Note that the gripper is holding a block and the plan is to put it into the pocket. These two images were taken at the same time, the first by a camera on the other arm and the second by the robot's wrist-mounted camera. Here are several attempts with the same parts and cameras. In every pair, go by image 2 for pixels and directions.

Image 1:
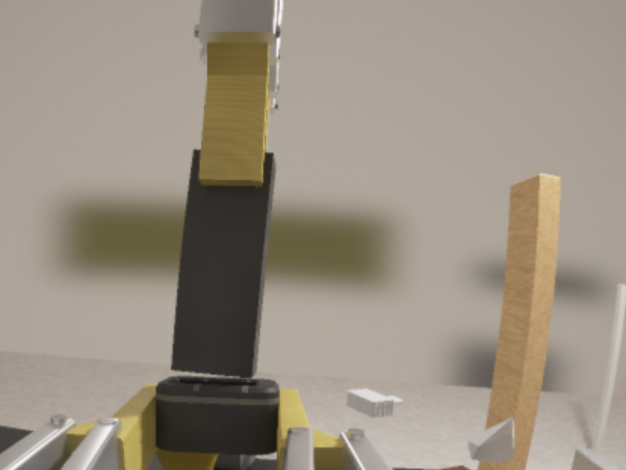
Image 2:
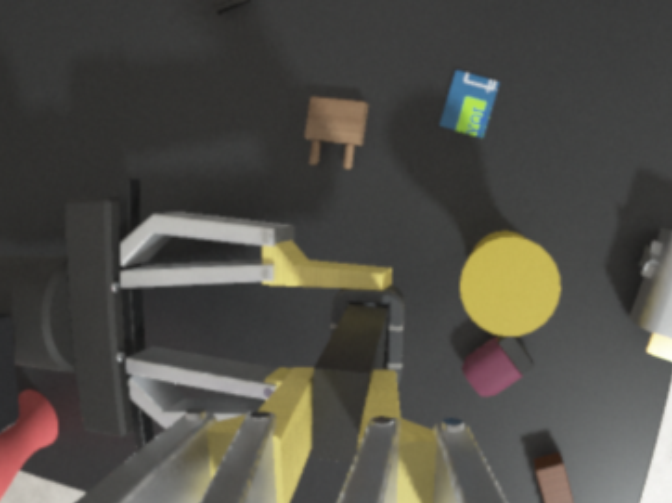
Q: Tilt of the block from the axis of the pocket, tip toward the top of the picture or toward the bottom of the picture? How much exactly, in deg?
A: up, 3°
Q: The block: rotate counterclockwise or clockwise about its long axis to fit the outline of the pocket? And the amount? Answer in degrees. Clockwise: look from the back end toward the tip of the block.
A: counterclockwise, 4°
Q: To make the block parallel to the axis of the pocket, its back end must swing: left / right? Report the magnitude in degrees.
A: right, 1°
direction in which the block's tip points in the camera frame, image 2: [0.01, -0.27, 0.96]
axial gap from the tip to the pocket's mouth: 0.0033 m

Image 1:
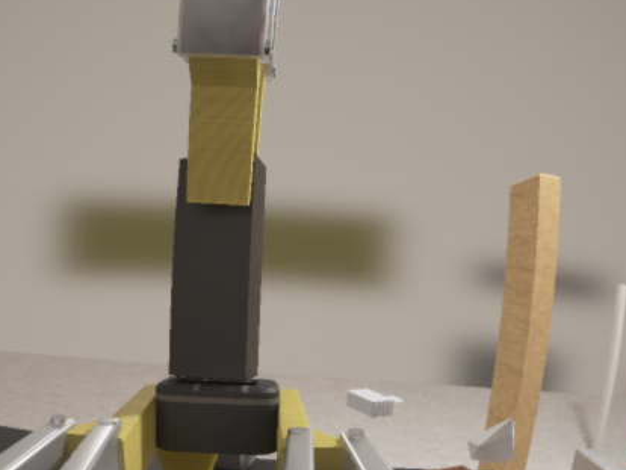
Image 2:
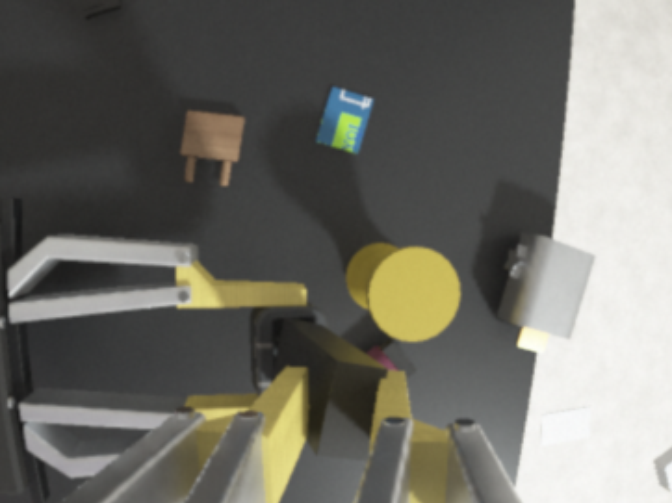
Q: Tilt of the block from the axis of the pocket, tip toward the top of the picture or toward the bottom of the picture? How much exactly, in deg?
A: 0°
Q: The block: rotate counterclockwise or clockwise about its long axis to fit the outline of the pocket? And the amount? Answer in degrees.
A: counterclockwise, 13°
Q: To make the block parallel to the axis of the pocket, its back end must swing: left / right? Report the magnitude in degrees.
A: 0°
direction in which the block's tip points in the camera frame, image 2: [-0.41, -0.17, 0.90]
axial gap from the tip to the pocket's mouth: 0.0018 m
